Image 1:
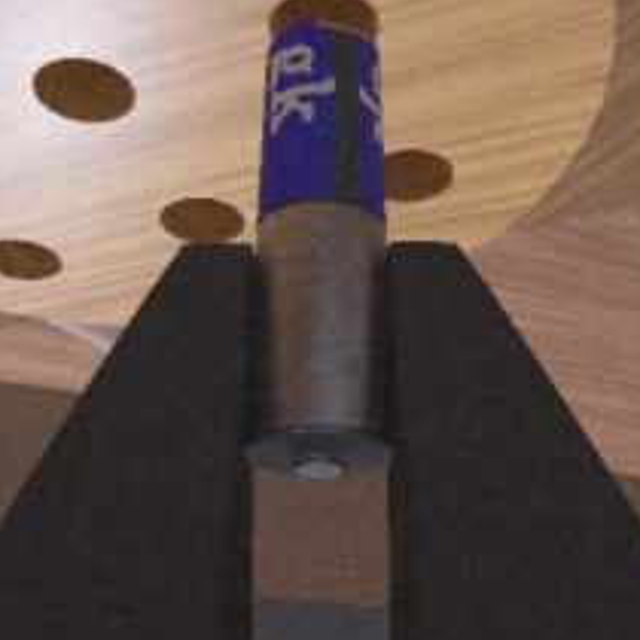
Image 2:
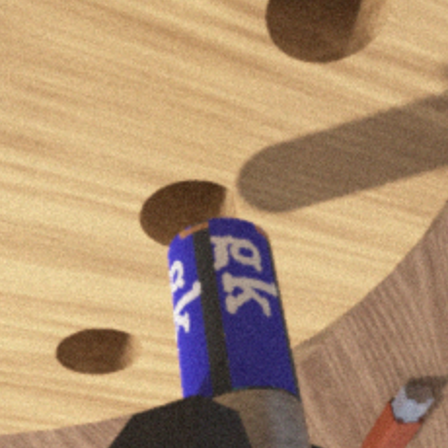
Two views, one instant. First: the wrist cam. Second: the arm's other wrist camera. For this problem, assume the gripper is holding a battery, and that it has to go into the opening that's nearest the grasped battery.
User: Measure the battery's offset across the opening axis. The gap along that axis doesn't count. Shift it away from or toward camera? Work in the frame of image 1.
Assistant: Away
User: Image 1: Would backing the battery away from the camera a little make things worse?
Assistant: No
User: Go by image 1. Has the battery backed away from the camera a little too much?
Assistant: No
